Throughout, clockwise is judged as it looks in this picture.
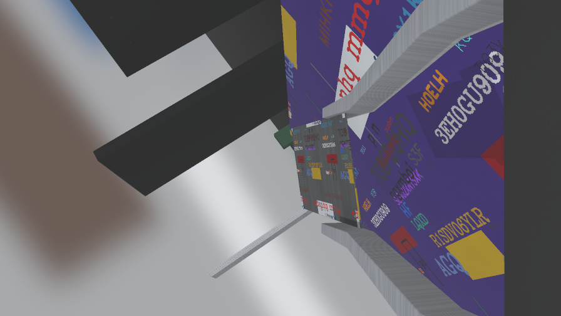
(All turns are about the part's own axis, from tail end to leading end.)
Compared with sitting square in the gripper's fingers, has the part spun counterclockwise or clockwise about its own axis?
Counterclockwise
